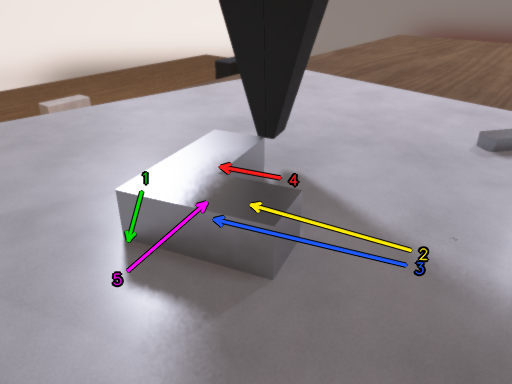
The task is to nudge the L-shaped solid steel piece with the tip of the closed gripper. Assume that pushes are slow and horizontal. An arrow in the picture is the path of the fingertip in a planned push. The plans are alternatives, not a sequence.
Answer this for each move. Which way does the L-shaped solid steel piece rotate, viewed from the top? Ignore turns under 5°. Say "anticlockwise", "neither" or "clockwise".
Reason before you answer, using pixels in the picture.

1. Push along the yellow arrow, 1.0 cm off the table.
Center of mass: (213, 193)
Path: (410, 250) to (251, 205)
The line of the push goes through the center of mass.
That leaves almost no lever to turn it.
Answer: neither

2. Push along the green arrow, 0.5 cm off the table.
Center of mass: (213, 193)
Path: (141, 192) to (128, 240)
Looking along the push, its line passes 3.3 cm right of the center of mass.
Pushing on the right turns it counterclockwise.
Answer: anticlockwise

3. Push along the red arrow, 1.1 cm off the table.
Center of mass: (213, 193)
Path: (279, 177) to (221, 166)
Looking along the push, its line passes 2.7 cm right of the center of mass.
Pushing on the right turns it counterclockwise.
Answer: anticlockwise
